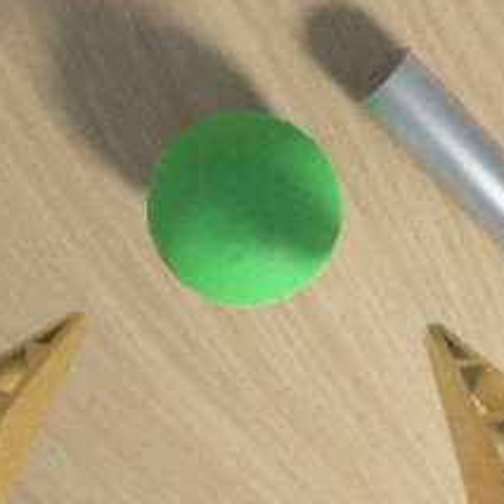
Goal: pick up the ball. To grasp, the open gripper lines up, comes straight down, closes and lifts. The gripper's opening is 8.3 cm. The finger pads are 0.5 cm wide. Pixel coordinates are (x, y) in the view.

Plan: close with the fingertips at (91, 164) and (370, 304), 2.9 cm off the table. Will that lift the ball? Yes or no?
Yes
